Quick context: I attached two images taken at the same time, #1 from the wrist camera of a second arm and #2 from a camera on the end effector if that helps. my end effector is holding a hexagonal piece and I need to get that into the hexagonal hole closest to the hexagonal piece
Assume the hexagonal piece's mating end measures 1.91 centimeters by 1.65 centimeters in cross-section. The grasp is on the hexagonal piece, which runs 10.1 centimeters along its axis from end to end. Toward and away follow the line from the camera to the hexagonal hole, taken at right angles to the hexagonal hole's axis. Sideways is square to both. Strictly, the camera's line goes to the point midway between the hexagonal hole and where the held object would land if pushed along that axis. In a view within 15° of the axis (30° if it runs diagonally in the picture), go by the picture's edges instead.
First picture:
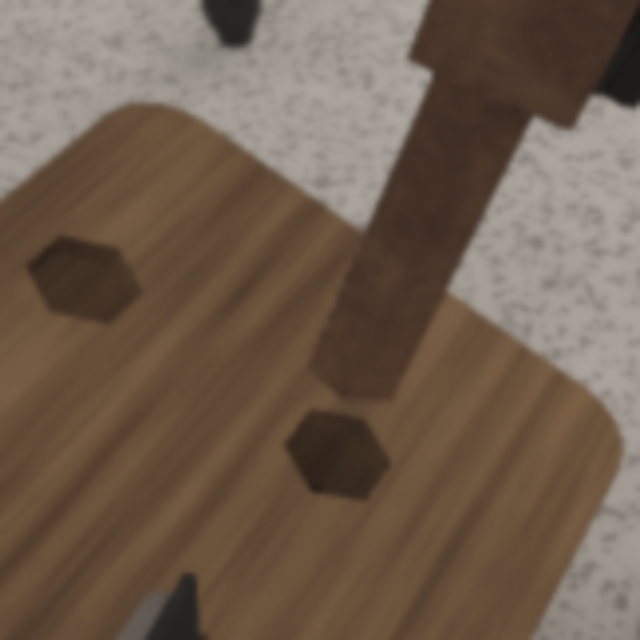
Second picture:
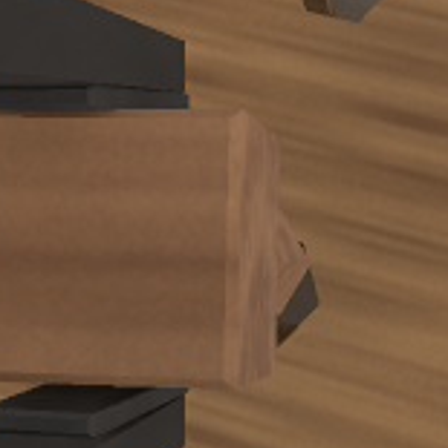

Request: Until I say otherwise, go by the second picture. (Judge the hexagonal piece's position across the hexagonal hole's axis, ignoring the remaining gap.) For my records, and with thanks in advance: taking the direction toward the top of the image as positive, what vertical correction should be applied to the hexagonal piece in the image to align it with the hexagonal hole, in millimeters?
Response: -4.4 mm
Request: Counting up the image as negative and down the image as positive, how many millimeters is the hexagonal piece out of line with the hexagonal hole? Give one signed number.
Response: -4.4 mm
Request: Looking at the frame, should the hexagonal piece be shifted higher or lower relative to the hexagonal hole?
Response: Lower
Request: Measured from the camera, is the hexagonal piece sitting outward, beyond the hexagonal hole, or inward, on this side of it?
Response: Inward
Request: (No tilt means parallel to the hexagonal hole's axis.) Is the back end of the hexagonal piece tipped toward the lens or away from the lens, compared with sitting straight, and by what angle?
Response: Toward the lens, 8.5°
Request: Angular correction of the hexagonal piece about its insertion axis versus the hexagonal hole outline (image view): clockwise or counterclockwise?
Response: clockwise
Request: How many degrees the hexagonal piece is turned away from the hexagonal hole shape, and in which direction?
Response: 13.9° counterclockwise
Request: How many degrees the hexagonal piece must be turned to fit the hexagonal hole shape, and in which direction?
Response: 13.9° clockwise
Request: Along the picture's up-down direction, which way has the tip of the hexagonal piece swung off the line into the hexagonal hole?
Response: Downward
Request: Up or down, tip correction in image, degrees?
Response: Up 2.0°
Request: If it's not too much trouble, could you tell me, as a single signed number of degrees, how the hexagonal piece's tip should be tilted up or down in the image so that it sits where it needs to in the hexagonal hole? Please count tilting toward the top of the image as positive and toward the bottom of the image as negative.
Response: +2.0°
